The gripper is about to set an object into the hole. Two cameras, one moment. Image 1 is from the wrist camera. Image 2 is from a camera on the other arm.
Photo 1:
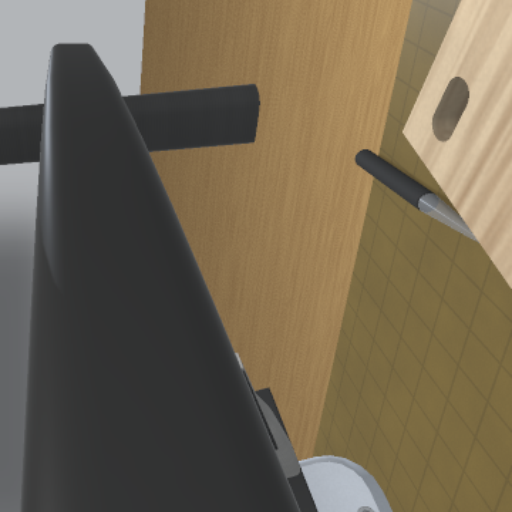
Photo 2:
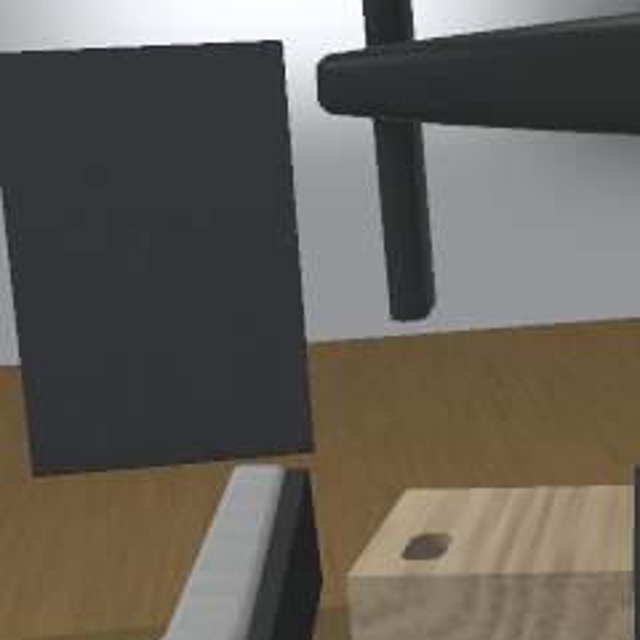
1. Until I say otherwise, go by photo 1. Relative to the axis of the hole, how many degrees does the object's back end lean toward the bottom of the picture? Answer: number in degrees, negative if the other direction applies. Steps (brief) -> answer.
Leading end at [253, 113]
30 mm back along its center line: [71, 130]
If it were straight, that would be at [71, 117]
The difference has a component of 13.6 px toward the bottom of the picture
At about 6.0 px/mm, that's 13.6 / 6.0 = 2.3 mm
Its back end leans asin(2.3 / 30) = 4° that way, so its leading end points toward the top of the picture
Answer: 4
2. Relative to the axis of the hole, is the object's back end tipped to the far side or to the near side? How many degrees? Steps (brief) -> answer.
If it were straight, the object would be seen about 71° from end-on
It's seen about 75° from end-on
Its back end leans 75 - 71 = 4° to the far side, so its leading end points to the near side
Answer: far side, 4 degrees
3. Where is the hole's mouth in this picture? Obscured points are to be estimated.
[449, 109]
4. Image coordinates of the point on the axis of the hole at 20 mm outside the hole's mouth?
[327, 111]
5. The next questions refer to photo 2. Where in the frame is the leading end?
[413, 310]
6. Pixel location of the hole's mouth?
[427, 546]
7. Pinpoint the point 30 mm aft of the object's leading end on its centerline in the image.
[394, 80]
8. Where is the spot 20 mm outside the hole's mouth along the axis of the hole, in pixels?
[418, 401]
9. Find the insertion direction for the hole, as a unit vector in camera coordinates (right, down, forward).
[0.04, 0.98, 0.20]
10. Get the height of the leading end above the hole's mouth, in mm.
32.2 mm
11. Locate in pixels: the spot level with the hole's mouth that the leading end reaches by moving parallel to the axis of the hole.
[429, 546]
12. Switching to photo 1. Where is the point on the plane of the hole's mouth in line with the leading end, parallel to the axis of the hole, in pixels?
[450, 110]
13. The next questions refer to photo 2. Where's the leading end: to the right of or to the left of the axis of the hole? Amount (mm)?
right, 0.2 mm
